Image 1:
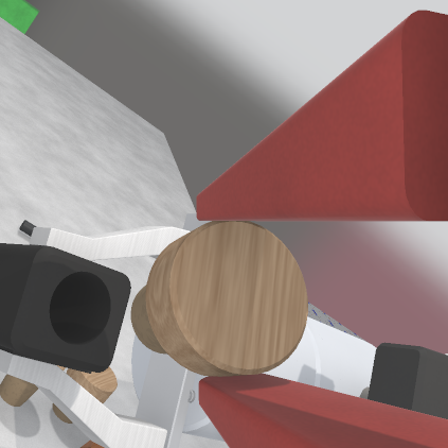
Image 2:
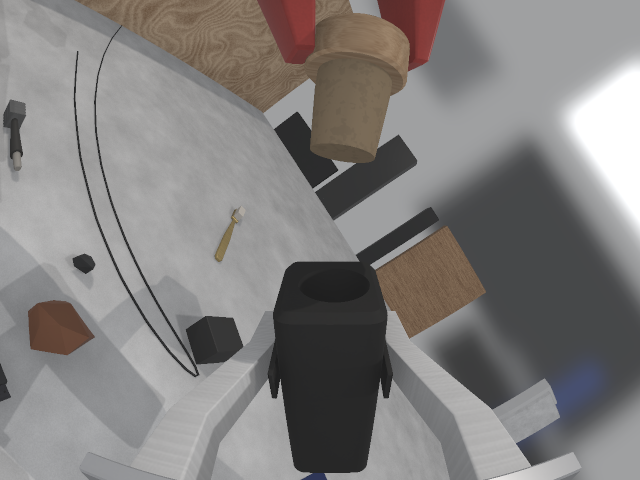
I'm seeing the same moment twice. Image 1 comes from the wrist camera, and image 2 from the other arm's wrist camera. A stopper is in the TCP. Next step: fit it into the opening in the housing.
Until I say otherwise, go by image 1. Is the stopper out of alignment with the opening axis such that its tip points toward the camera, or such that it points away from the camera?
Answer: away
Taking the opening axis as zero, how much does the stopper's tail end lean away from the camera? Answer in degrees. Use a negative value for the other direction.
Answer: -19
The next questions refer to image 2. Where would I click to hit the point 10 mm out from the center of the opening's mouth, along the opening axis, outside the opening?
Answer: [334, 255]
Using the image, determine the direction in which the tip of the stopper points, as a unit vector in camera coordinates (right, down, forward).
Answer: [-0.16, 0.99, 0.00]
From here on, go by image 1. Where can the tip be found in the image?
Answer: [164, 316]
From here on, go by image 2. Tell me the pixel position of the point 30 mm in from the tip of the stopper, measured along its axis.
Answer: [356, 65]
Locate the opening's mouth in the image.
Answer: [334, 283]
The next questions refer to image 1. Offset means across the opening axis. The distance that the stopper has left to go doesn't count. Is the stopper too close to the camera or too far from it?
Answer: Too close
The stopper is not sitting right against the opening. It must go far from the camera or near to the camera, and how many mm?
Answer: Far from the camera, by 1.1 mm.
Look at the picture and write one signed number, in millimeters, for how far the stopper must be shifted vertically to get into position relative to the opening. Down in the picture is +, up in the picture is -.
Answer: +2.3 mm
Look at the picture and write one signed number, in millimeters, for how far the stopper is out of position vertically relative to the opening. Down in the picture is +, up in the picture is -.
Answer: -2.3 mm
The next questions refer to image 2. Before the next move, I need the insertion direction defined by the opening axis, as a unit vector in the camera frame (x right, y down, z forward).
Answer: [0.00, 0.94, 0.33]
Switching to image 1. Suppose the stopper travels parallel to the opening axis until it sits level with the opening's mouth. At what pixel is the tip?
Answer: [79, 300]
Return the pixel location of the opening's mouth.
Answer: [81, 308]
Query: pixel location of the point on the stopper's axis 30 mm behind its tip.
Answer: [220, 299]
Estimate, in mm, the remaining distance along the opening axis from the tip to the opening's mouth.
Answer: 40.8 mm
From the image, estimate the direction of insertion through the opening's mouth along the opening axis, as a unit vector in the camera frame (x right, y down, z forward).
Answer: [-0.57, 0.03, 0.82]
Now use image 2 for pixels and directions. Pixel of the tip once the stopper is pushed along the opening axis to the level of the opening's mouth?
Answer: [340, 281]
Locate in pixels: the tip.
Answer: [342, 153]
